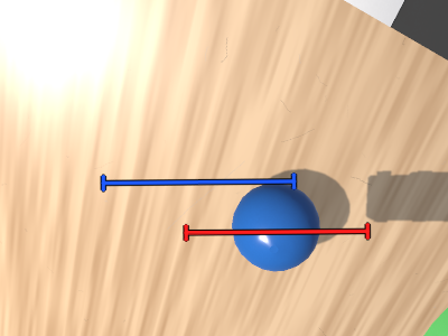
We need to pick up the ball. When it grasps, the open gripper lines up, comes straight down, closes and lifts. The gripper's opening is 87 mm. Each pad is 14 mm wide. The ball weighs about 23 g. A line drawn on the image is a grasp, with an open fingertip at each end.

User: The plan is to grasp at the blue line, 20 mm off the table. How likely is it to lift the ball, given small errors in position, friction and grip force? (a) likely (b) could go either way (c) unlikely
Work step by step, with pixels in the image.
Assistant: Open fingertips: [103, 183] and [294, 181]
Way in: a finger hits the ball at [294, 203].
Answer: c
